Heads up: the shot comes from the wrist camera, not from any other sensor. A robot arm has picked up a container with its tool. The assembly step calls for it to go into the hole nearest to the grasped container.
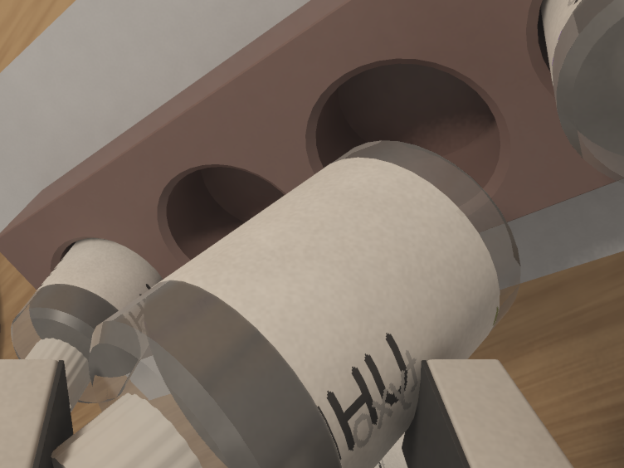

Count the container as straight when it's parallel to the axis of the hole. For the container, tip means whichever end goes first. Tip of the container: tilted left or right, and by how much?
Right by 26°
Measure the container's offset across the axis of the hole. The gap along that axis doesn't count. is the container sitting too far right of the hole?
yes
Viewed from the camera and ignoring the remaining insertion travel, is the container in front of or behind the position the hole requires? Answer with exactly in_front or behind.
in_front
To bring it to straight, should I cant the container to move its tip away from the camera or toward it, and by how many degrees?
Tip away from the camera, 3°
